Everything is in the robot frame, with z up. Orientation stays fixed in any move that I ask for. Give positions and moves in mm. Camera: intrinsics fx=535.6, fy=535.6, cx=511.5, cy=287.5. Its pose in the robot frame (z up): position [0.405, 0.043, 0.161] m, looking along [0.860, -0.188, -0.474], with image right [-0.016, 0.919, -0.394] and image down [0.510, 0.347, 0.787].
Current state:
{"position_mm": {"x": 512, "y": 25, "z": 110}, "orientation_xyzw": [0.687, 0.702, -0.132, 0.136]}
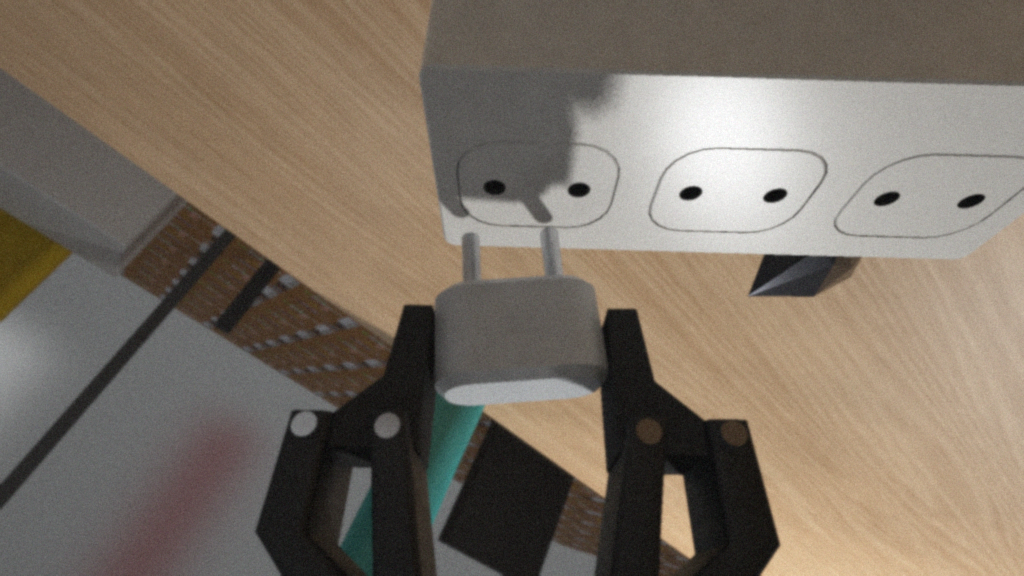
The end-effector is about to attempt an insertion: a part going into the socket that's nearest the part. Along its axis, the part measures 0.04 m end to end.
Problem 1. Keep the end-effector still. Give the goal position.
{"x": 512, "y": 25, "z": 110}
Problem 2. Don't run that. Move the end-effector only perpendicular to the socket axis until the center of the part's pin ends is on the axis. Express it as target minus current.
{"x": -13, "y": 5, "z": -2}
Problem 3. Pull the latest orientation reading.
[0.687, 0.702, -0.132, 0.136]
